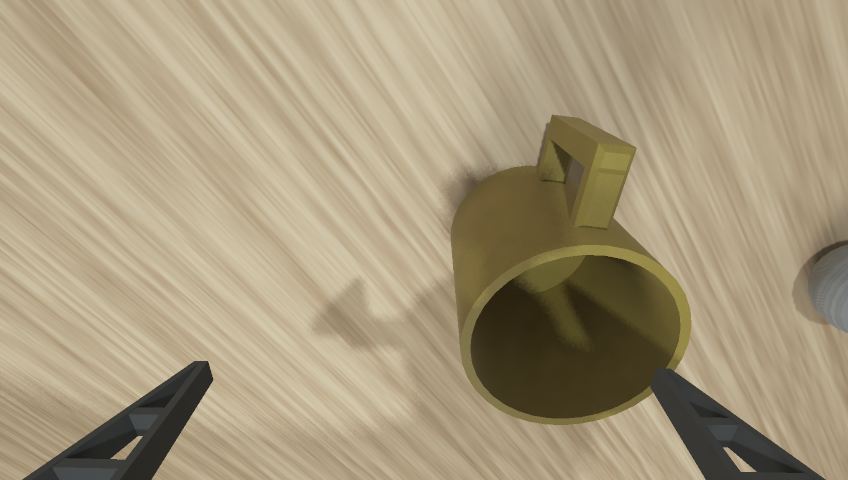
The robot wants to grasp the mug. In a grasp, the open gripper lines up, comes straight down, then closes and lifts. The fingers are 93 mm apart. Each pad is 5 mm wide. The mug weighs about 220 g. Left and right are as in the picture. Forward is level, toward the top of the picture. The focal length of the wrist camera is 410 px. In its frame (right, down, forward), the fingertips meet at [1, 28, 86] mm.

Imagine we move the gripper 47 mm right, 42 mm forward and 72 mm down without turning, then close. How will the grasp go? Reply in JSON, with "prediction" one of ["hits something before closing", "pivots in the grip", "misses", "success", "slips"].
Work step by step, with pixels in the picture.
Open fingertips: [434, 114] and [725, 115]
Their height above the table: 65 mm
Way in: clear.
Between the pads: nothing. They close 4 mm to the side of it.
Answer: {"prediction": "misses"}

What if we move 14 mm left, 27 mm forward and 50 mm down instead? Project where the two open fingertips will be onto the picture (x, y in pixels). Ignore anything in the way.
[225, 177] and [542, 180]

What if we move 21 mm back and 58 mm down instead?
[301, 299] and [561, 302]
